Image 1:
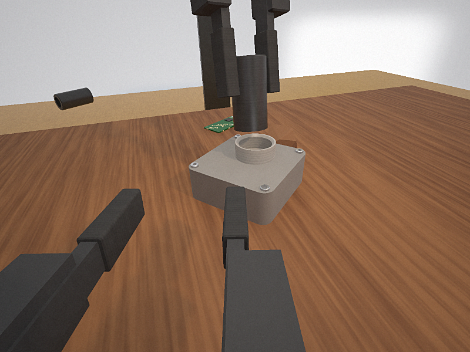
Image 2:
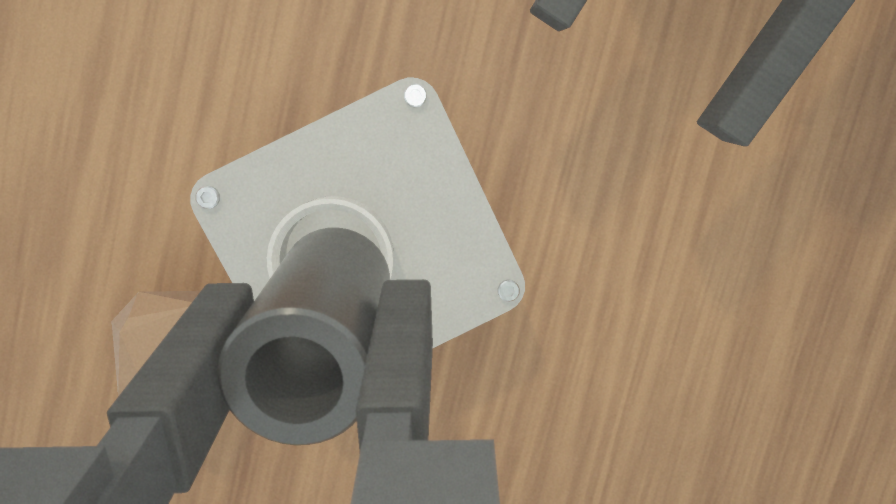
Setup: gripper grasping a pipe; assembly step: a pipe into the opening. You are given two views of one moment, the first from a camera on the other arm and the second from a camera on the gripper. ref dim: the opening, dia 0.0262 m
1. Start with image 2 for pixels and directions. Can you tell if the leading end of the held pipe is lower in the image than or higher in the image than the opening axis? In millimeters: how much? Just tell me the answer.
Lower, 2.7 mm
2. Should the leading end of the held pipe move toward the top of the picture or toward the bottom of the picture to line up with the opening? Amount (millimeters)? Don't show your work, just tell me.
Up, 2.7 mm
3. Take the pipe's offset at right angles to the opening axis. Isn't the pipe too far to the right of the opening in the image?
Yes
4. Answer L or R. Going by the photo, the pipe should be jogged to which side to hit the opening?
L
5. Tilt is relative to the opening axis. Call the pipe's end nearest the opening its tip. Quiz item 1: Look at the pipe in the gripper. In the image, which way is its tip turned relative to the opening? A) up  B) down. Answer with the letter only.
A
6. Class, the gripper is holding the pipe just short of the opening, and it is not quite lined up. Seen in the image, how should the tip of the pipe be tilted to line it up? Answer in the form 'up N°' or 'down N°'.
down 10°
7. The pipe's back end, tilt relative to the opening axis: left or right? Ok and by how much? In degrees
Left, 3°
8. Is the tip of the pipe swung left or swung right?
It's swung right.
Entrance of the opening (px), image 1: x=255, y=141
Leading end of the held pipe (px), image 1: x=250, y=128
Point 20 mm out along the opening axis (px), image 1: x=255, y=116
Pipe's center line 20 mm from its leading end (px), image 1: x=249, y=101
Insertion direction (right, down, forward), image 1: [0.03, 0.85, 0.53]
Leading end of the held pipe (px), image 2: x=336, y=279
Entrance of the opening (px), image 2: x=330, y=261
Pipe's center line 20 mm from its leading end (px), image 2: x=323, y=311
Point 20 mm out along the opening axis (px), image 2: x=321, y=274
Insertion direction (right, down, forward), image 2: [-0.07, -0.14, 0.99]
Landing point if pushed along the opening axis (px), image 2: x=340, y=271
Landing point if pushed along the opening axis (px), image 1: x=250, y=141
